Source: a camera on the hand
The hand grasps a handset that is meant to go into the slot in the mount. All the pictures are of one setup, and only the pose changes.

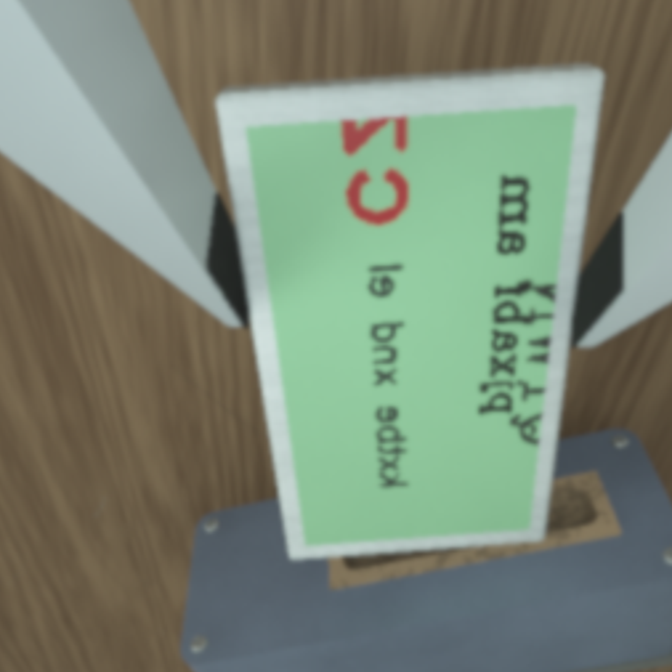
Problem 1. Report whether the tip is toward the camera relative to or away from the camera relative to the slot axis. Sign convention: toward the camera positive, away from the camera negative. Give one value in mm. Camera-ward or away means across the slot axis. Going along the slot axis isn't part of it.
5.6
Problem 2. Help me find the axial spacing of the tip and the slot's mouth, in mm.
8.2 mm

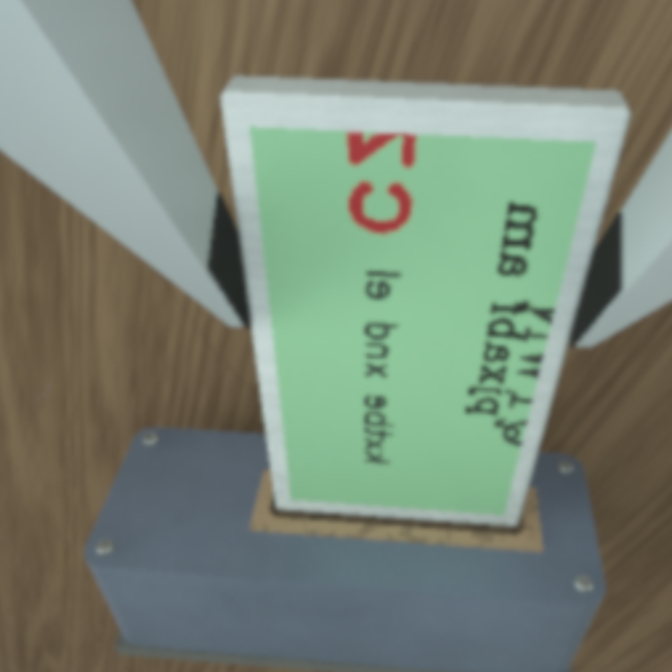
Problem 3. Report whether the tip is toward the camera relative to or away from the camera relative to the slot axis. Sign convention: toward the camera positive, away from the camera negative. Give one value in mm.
0.0
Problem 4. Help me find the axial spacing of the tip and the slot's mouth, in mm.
0.5 mm

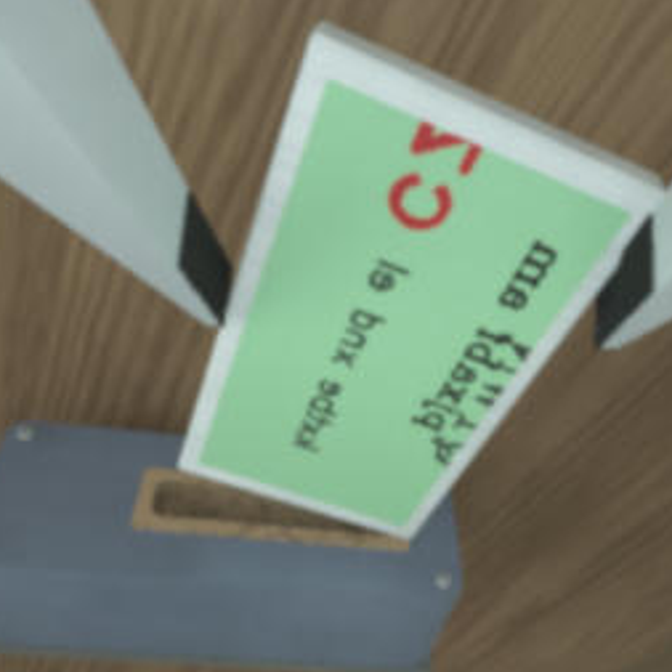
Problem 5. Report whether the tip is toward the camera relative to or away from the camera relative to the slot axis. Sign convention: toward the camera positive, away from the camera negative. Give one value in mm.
5.4
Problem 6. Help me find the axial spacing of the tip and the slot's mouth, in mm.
14.1 mm

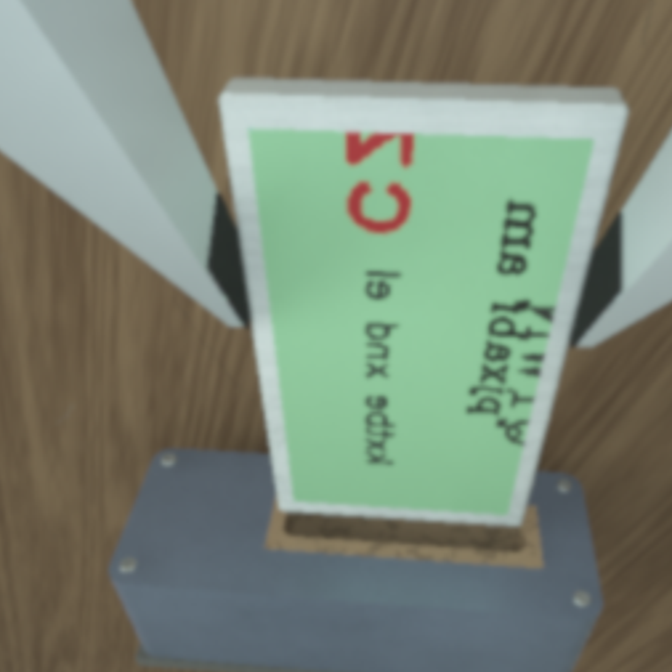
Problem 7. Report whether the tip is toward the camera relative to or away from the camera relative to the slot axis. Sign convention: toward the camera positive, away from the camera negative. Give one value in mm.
2.8
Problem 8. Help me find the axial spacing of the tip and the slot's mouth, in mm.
12.0 mm

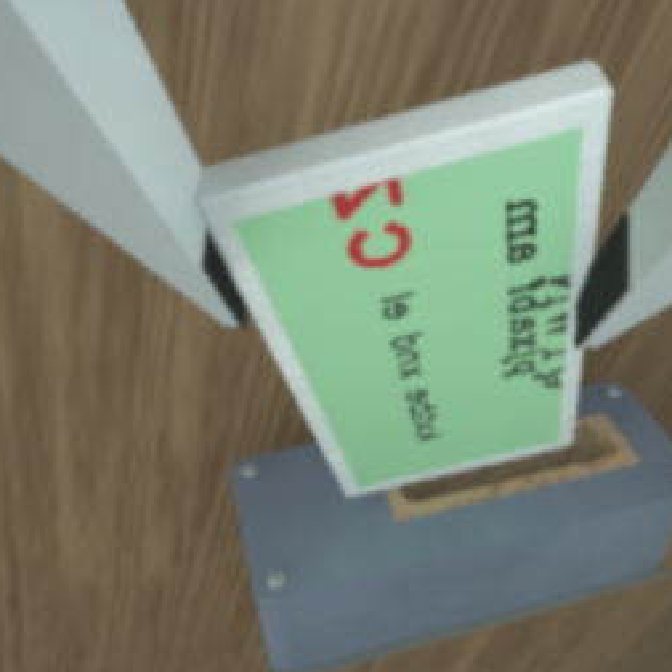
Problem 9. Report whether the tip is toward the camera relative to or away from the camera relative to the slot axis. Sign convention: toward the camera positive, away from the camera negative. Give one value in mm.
10.2
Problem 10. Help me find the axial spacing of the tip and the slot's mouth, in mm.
8.1 mm

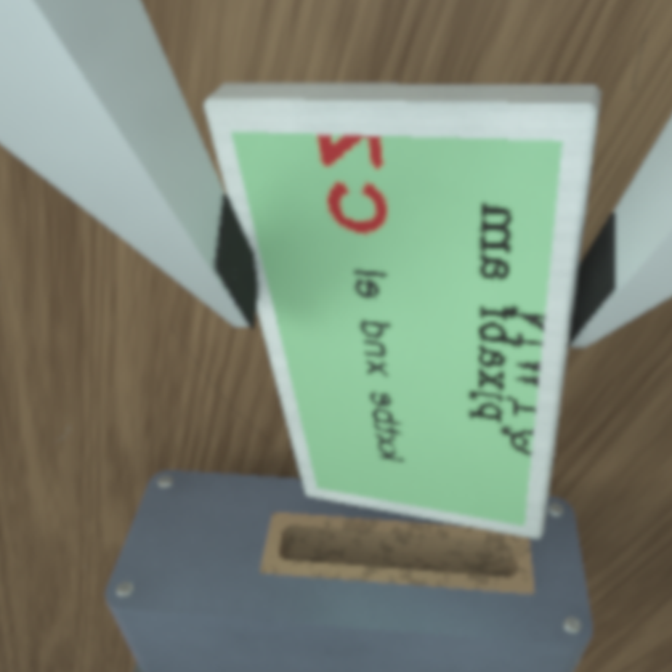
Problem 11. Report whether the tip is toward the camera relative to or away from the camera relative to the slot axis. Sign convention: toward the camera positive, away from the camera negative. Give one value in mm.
-1.9
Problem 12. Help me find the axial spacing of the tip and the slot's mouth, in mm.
19.3 mm

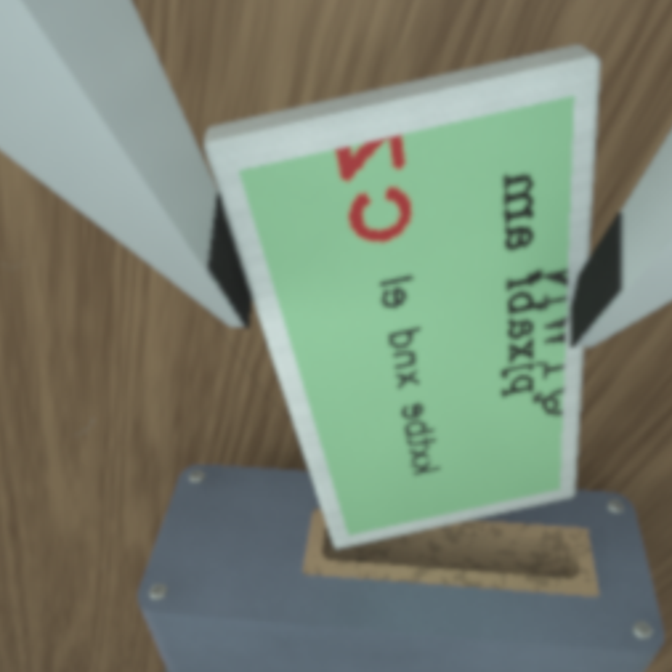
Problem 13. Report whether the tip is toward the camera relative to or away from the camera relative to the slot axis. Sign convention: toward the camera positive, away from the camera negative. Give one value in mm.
-6.0
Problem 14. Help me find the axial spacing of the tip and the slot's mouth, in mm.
8.5 mm

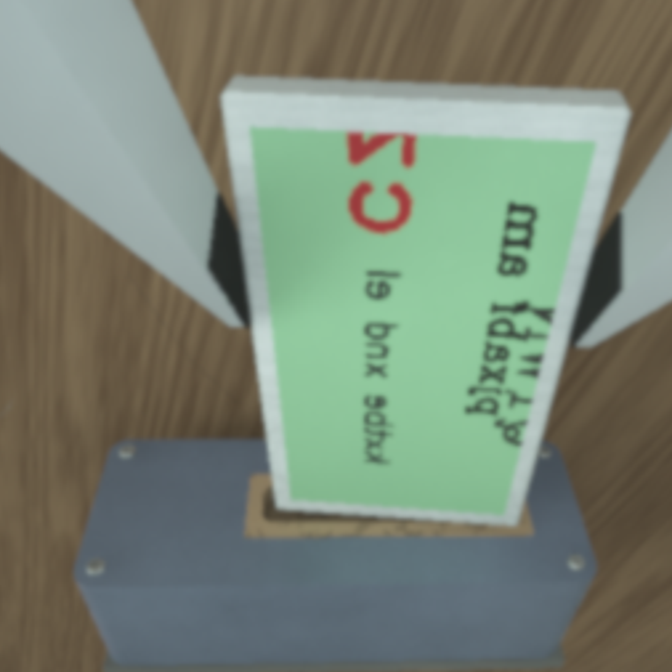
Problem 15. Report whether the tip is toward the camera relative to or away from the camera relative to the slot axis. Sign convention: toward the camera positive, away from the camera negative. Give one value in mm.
1.8
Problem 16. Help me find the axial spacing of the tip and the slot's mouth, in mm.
1.3 mm
